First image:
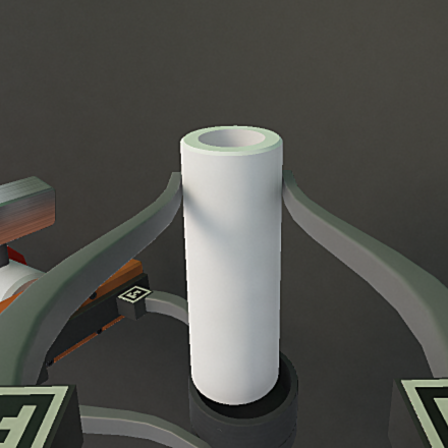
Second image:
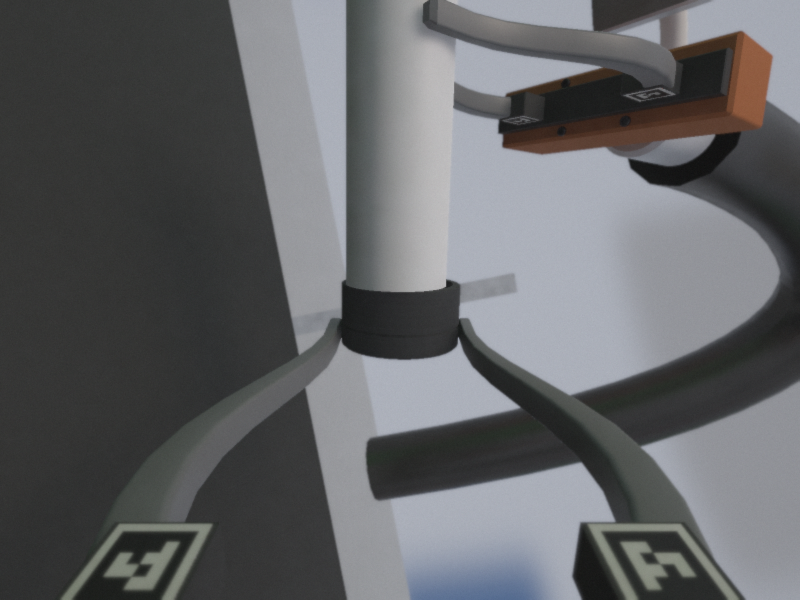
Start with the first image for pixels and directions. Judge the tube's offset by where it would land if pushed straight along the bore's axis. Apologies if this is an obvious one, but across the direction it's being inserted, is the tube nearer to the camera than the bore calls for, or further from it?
further
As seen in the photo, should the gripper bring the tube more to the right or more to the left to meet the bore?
It should bring it more to the right.
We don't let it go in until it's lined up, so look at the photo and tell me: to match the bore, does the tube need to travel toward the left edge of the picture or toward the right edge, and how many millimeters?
Toward the right edge, 3.4 mm
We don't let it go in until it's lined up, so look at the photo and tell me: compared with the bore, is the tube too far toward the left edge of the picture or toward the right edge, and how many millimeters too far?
Toward the left edge, 3.4 mm
